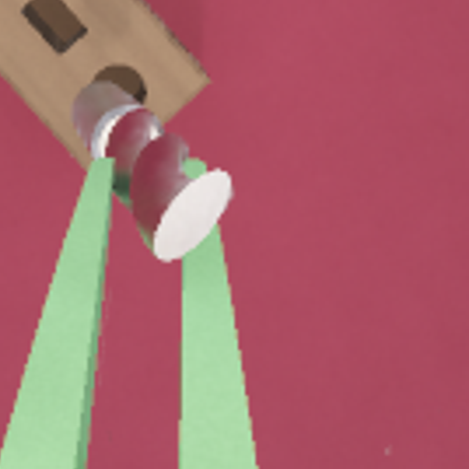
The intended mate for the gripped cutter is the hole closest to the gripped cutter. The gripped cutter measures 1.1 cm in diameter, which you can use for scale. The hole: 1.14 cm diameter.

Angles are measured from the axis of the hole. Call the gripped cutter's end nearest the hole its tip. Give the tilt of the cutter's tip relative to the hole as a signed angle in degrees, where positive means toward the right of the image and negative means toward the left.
-6°
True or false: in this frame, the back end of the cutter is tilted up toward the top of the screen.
True
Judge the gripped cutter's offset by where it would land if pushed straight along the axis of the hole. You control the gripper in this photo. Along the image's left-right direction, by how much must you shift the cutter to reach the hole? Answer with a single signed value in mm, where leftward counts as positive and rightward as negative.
-3 mm
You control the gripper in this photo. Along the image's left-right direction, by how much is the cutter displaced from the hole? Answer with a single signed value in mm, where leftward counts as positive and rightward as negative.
+3 mm
